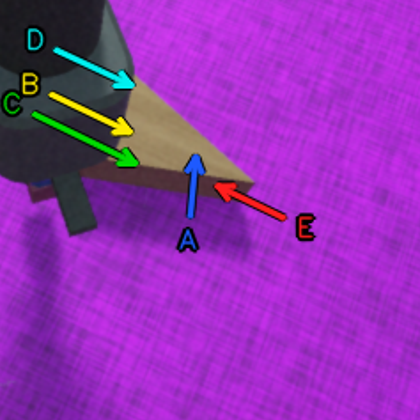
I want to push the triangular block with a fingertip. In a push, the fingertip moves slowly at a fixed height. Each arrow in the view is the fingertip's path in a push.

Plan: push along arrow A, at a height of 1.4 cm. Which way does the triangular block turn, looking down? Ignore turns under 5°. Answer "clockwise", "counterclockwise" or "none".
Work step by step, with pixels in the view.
The push goes from (190, 216) to (195, 157).
In the view, it goes mostly up.
The center of mass is at (144, 143).
The push's line passes right of the center of mass.
Pushing up, right of the center of mass, turns it counterclockwise.
Answer: counterclockwise
